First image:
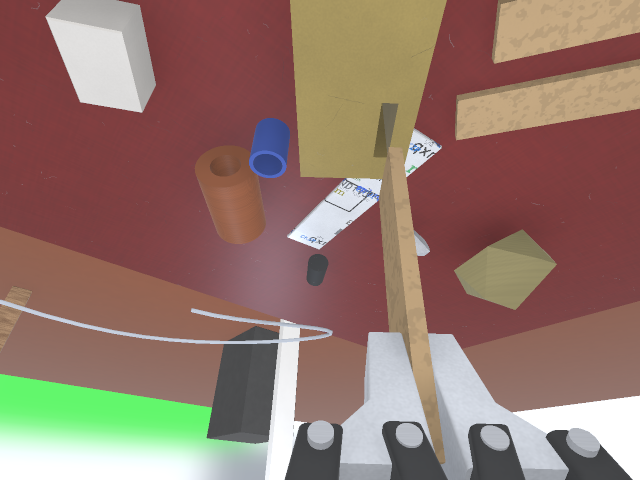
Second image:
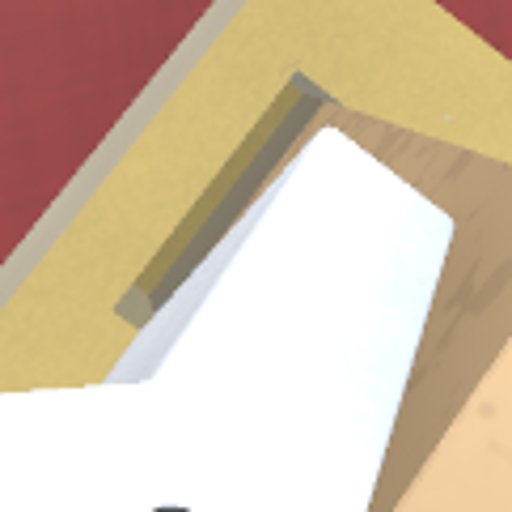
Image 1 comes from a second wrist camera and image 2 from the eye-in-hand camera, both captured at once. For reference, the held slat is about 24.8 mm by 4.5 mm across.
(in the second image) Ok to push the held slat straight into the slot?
Yes. It's lined up and straight, so guide it straight in.
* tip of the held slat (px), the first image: (389, 173)
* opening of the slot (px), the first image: (384, 132)
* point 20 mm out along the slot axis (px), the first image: (388, 167)
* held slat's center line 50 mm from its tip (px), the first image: (402, 299)
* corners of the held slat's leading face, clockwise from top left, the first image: (388, 146), (402, 147), (390, 196), (378, 196)
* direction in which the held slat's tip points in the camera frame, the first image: [0.02, -0.82, 0.57]
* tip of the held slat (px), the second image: (251, 241)
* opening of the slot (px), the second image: (233, 206)
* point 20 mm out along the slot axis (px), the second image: (252, 228)
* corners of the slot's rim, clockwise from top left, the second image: (297, 69), (347, 108), (165, 350), (111, 310)
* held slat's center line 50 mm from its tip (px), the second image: (329, 337)
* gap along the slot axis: 23.8 mm
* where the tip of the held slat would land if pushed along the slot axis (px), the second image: (227, 213)
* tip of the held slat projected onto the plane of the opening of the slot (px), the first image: (385, 130)

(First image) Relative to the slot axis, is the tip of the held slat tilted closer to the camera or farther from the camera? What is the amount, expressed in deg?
0.0°
